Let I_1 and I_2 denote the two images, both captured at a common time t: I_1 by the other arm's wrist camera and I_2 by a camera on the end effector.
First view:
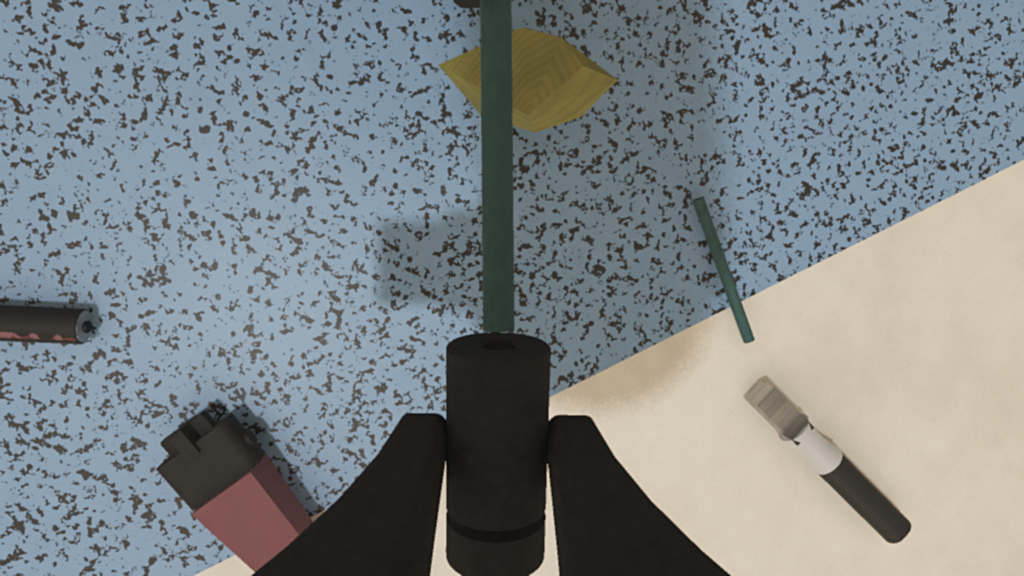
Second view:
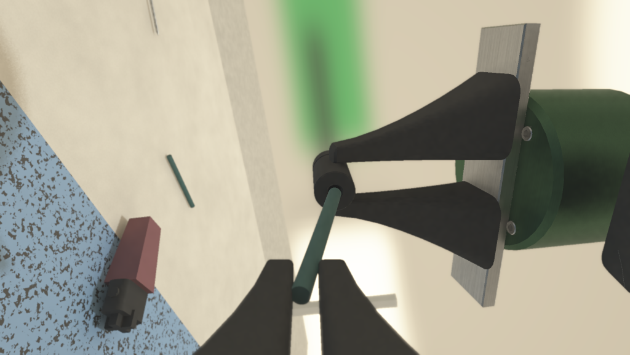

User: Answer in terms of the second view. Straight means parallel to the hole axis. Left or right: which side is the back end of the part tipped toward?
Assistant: Left
